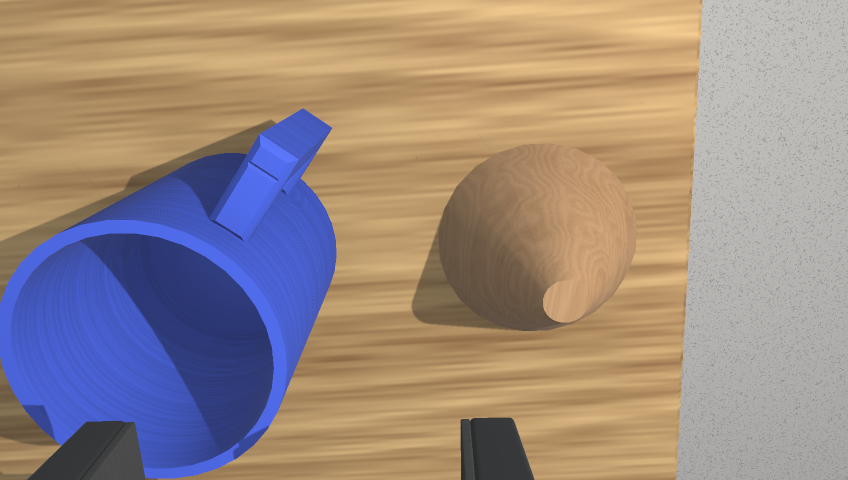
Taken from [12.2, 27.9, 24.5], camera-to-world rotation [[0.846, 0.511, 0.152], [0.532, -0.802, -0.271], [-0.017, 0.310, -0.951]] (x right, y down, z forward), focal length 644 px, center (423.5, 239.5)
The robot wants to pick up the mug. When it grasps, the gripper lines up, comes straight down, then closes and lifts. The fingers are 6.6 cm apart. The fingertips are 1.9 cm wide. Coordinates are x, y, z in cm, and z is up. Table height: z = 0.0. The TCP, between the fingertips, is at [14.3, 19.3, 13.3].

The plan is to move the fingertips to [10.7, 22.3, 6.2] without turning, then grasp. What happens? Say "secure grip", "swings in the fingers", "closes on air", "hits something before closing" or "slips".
hits something before closing
